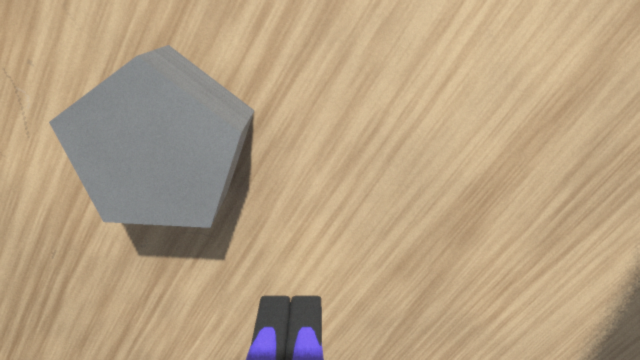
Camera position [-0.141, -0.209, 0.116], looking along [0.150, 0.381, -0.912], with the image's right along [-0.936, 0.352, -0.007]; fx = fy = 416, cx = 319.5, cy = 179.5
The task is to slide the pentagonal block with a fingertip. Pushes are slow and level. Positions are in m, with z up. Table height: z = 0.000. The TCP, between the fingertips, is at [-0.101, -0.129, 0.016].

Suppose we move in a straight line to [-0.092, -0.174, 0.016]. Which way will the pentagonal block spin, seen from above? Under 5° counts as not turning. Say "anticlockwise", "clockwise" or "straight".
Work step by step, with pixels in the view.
The push goes from [291, 311] to [198, 195].
In the view, it goes mostly up.
The center of mass is at [163, 142]. Projected to the push's height, it's at [156, 149].
The push's line passes through the center of mass.
Pushing up, through the center of mass, slides it with almost no turn.
Answer: straight
